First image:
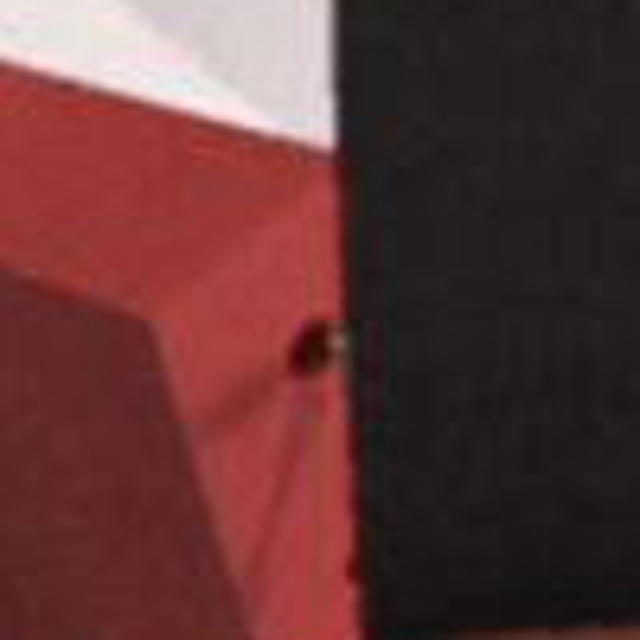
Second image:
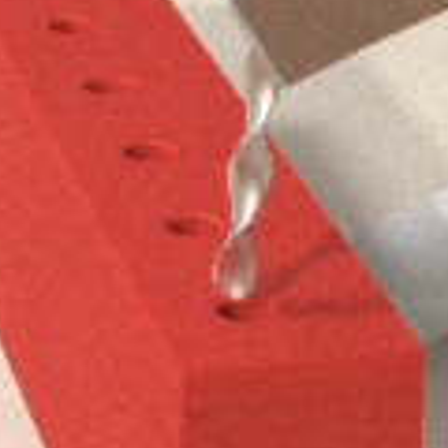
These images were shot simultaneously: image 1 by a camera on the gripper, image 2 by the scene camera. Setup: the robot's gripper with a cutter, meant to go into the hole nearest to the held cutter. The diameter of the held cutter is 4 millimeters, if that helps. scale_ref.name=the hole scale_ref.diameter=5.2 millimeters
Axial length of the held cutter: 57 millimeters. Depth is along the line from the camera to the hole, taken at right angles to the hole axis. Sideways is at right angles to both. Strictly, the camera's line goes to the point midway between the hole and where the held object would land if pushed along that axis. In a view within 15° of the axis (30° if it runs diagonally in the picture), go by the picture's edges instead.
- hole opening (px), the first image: [313, 356]
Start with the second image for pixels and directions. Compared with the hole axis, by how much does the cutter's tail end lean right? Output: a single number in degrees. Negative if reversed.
7
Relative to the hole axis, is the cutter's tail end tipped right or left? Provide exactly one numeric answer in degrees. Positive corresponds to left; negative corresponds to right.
-7
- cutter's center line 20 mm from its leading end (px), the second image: [260, 91]
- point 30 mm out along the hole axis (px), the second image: [252, 3]
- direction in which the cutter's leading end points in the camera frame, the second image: [-0.16, 0.93, 0.33]
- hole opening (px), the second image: [246, 308]
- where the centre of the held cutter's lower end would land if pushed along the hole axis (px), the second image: [230, 311]
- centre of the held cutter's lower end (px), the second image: [231, 291]
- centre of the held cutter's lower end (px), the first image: [346, 348]
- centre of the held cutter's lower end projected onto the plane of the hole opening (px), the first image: [326, 341]
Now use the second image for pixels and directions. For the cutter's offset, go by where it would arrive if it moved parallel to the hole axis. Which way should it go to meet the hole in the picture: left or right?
Right
